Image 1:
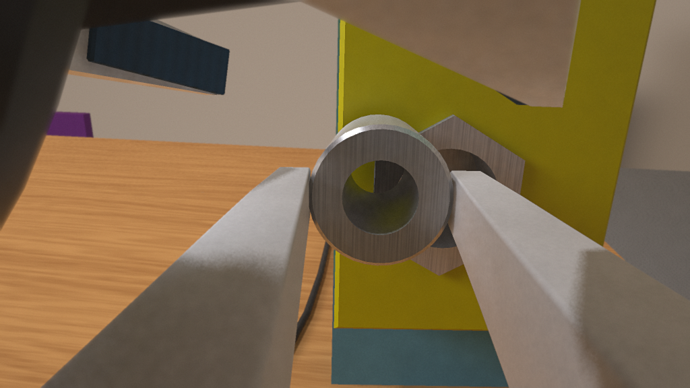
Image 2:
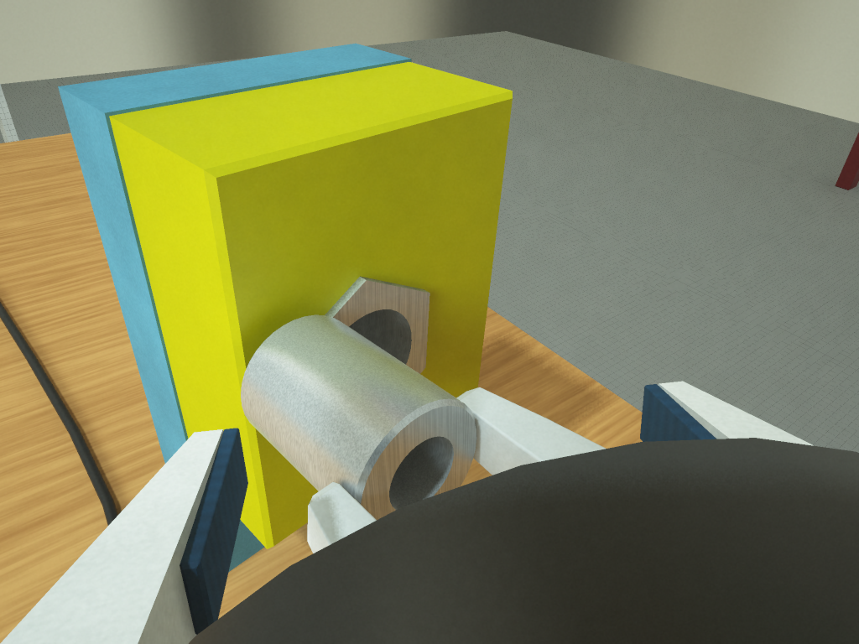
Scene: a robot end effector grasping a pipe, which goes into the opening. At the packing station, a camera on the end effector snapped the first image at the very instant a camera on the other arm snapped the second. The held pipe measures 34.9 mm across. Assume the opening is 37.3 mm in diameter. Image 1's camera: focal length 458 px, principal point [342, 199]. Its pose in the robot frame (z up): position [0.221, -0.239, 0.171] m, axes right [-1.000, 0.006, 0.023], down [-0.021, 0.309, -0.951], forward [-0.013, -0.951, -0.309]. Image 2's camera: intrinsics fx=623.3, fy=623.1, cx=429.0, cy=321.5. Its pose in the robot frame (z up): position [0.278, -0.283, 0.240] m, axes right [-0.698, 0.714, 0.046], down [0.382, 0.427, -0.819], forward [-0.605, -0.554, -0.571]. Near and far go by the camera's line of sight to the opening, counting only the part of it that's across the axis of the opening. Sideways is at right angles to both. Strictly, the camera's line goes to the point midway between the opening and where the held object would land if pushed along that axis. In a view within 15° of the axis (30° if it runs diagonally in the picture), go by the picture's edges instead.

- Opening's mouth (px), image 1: [446, 200]
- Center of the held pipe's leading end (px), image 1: [377, 166]
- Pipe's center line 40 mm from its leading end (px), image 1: [379, 191]
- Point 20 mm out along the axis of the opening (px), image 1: [460, 219]
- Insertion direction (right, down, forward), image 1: [-0.01, -0.31, 0.95]
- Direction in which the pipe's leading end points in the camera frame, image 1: [0.06, -0.23, 0.97]
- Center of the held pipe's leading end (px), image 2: [302, 376]
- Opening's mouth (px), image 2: [367, 365]
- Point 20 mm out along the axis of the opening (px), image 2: [413, 398]
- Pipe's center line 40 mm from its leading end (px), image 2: [400, 456]
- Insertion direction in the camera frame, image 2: [-0.71, -0.43, 0.55]
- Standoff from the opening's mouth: 4 mm
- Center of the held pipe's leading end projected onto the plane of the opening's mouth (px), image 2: [293, 369]
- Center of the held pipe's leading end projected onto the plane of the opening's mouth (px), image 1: [376, 163]

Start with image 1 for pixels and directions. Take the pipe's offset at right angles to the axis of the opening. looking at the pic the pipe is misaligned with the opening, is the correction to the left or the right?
to the right

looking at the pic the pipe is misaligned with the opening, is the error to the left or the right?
to the left

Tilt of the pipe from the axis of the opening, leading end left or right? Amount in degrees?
Right, 1°

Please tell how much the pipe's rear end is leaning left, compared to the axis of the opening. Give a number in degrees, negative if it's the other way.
1

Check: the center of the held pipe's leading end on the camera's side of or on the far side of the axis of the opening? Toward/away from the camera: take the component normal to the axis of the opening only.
Camera's side

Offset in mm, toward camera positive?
24 mm

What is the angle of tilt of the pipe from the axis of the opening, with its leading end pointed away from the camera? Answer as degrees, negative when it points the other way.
6

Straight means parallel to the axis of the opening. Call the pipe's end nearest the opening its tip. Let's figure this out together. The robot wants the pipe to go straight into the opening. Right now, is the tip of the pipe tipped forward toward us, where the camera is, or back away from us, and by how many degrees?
Back away from us, 6 degrees.
